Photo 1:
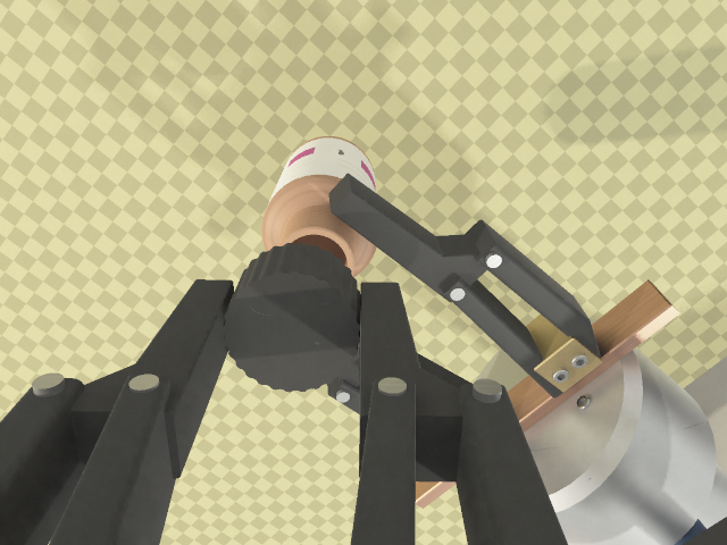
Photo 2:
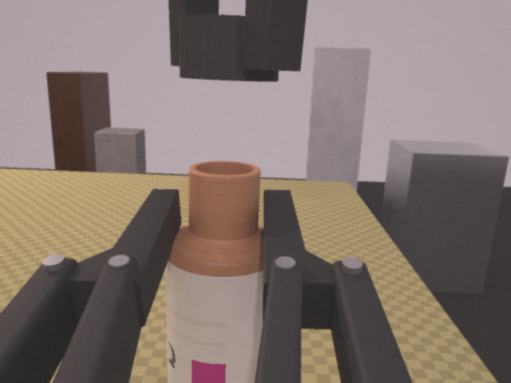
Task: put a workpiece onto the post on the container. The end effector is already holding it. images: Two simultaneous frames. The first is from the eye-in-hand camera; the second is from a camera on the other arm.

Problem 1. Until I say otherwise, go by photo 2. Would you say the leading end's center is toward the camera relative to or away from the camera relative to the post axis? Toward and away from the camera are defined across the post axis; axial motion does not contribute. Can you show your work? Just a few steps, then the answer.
Photo 2: leading end at (229, 79), post at (224, 168)
Photo 1: leading end at (298, 300), post at (314, 265)
Let g be the gap along the axis, d the offset away from photo 2's camera, and s the offset to the right in photo 2
s ≈ 0.7 mm
In photo 2 it looks 26.4 mm out along the axis: 0.97 g + 0.22 d = 26.4
In photo 1 it looks -2.2 mm across the axis (right is positive): -0.89 d + 0.45 s = -2.2
Solving: g = 26.6 mm, d = 2.8 mm
Answer: Away
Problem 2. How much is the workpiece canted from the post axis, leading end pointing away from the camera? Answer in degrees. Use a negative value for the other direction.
0
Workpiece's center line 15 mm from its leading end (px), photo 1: (292, 331)
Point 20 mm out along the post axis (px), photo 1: (309, 297)
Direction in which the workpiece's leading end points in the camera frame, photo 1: [0.00, -0.41, 0.91]
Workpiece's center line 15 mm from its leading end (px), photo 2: (230, 25)
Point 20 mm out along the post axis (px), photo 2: (226, 101)
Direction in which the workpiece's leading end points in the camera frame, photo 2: [-0.04, 0.96, 0.27]
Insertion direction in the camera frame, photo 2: [-0.04, 0.96, 0.27]
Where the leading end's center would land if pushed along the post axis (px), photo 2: (227, 166)
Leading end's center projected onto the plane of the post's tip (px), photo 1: (307, 257)
